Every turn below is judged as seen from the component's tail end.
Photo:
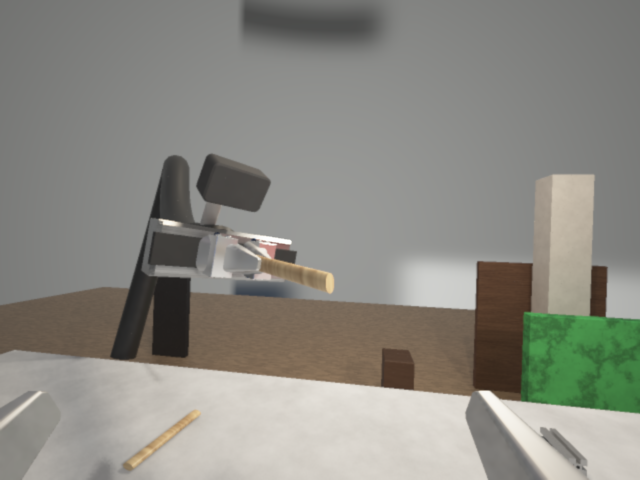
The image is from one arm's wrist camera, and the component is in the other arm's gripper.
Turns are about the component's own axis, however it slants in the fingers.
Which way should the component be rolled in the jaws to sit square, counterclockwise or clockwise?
counterclockwise
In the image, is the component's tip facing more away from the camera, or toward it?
toward
